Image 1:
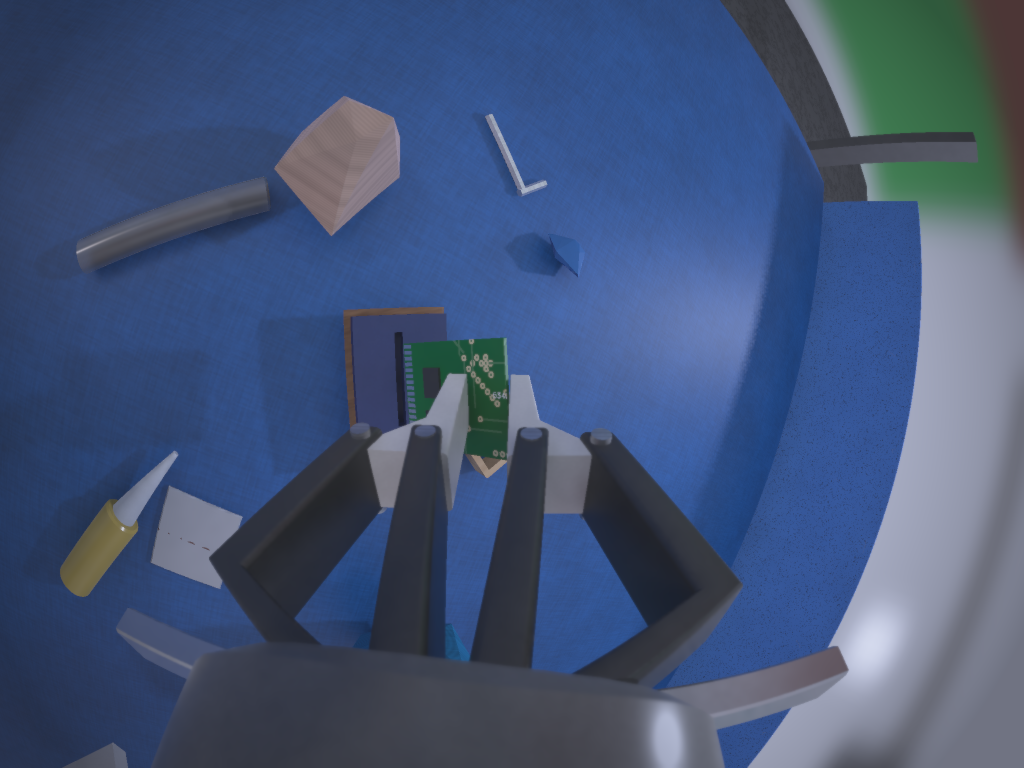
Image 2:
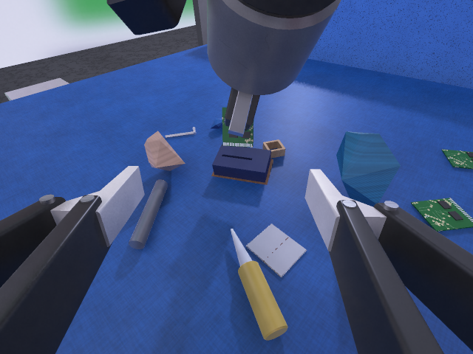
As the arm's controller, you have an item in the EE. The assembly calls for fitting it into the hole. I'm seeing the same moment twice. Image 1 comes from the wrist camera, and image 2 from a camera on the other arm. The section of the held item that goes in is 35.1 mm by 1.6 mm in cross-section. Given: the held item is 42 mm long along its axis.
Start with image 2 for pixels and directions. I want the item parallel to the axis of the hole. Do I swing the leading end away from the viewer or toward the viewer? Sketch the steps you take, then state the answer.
Leading end at x=237, y=146
10 mm back along its center line: x=237, y=137
If it were straight, that would be at x=237, y=139
The difference has a component of 3.0 px away from the viewer
At about 0.59 px/mm, that's 3.0 / 0.59 = 5.1 mm
Its tail end leans asin(5.1 / 10) = 31° that way, so its leading end points toward the viewer
=> away
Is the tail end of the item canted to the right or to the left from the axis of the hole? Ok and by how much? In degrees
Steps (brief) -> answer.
Leading end at x=237, y=146
10 mm back along its center line: x=237, y=137
If it were straight, that would be at x=237, y=139
The difference has a component of 0.9 px to the right
At about 0.91 px/mm, that's 0.9 / 0.91 = 1.0 mm
Its tail end leans asin(1.0 / 10) = 6° that way, so its leading end points to the left
=> 6° right
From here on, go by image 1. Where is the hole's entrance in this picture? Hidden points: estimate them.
x=400, y=379
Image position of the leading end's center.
x=408, y=394
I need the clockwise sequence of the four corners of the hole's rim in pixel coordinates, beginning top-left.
x=394, y=332, x=402, y=331, x=406, y=425, x=398, y=426
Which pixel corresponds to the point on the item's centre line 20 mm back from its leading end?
x=450, y=396
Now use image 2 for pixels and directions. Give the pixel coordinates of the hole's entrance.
x=236, y=157
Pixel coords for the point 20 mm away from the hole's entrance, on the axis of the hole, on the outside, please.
x=235, y=144
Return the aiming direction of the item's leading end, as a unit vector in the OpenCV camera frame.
[0.00, 0.95, 0.31]
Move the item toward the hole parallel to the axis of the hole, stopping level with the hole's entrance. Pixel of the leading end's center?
x=238, y=157
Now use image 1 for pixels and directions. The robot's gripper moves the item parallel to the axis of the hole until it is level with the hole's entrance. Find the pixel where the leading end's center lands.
x=400, y=386
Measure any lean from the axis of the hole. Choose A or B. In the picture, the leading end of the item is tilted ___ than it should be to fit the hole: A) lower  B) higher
A
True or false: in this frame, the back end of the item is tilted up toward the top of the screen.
True
